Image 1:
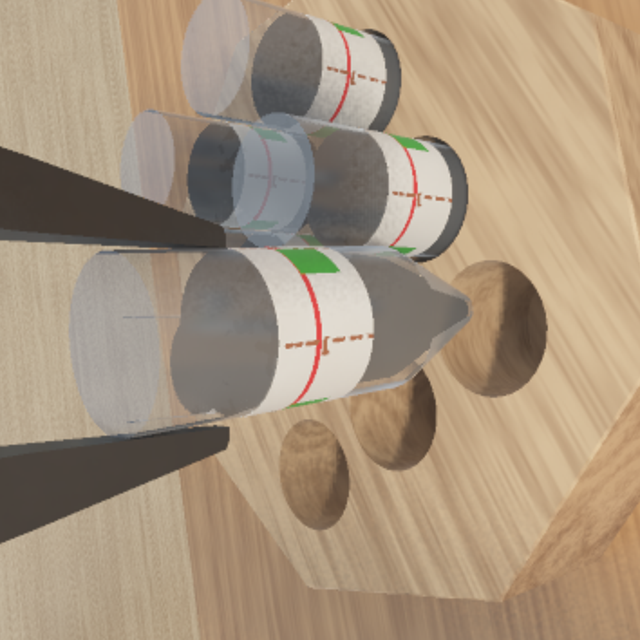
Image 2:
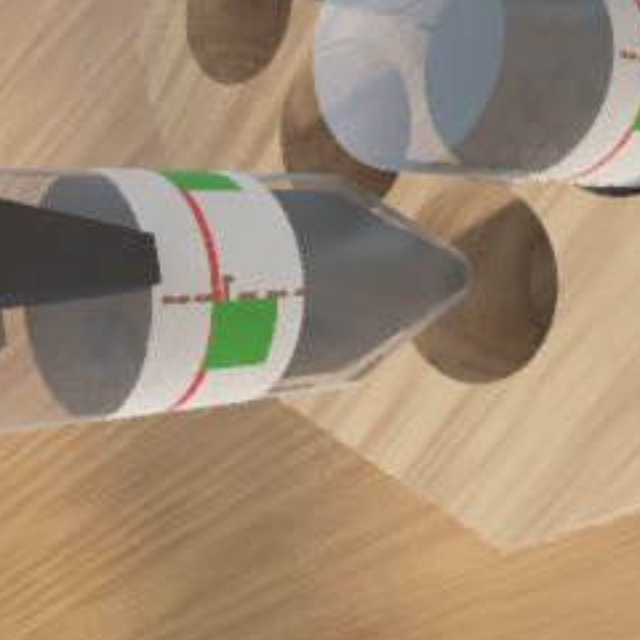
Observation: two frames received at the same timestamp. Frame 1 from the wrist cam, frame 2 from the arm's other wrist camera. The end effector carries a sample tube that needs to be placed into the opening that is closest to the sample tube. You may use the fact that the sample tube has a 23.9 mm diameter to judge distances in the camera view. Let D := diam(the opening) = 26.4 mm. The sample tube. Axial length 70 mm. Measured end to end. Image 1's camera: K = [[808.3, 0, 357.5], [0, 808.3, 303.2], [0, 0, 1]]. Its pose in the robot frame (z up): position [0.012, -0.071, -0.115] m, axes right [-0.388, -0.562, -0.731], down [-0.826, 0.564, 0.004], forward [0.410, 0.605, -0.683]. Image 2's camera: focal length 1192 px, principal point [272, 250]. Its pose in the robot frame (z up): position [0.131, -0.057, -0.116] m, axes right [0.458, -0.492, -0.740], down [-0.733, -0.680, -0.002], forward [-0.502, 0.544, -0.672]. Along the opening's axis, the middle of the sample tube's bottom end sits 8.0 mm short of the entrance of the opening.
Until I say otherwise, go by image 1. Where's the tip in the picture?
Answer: [460, 308]
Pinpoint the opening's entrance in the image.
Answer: [488, 328]
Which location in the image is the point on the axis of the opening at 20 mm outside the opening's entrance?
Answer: [418, 331]
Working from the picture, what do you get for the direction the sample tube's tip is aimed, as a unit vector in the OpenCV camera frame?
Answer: [0.72, -0.06, 0.69]
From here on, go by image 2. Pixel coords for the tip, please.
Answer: [454, 274]
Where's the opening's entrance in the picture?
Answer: [471, 282]
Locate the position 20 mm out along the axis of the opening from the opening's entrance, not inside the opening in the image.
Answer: [365, 285]
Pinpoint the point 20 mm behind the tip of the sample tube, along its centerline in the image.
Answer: [333, 280]
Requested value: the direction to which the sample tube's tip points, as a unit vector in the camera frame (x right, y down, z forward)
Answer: [0.77, -0.02, 0.63]
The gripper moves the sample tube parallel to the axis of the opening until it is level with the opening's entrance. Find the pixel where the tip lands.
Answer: [494, 273]
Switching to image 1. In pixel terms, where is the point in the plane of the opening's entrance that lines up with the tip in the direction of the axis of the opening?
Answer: [487, 308]
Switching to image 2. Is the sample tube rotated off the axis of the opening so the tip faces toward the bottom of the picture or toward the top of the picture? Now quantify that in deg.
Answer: Up, 1.4°
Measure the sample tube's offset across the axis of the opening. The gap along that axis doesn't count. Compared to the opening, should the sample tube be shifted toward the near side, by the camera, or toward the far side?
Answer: Toward the far side, 4 mm.
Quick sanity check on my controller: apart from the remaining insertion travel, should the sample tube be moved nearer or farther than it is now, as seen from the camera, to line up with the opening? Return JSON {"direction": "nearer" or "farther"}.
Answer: {"direction": "farther"}
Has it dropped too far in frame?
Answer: No
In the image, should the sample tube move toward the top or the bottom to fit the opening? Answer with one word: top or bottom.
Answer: bottom
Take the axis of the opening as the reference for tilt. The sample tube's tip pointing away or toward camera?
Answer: toward
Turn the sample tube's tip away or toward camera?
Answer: away
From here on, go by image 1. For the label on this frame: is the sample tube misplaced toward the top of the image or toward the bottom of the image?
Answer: Top
